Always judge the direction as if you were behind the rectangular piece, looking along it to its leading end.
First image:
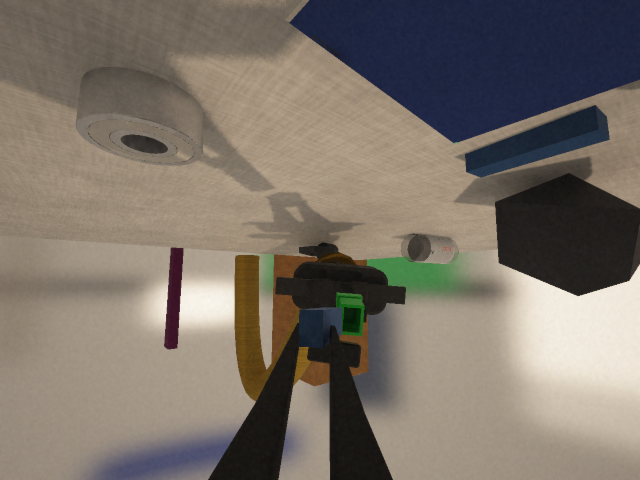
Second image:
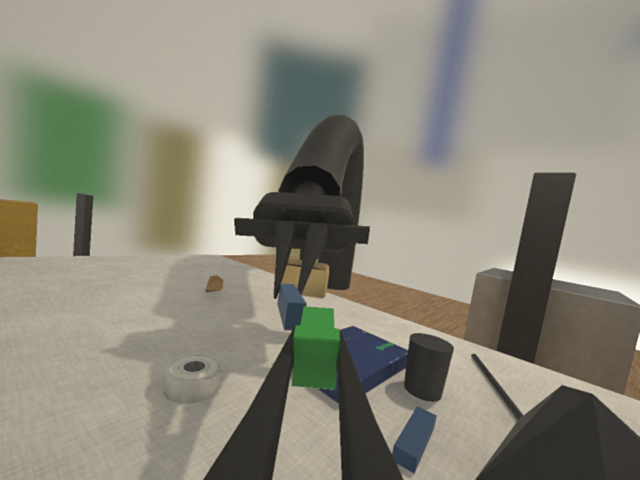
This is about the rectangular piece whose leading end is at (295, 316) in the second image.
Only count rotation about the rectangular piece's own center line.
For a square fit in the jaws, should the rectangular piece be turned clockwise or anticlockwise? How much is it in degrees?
4° clockwise
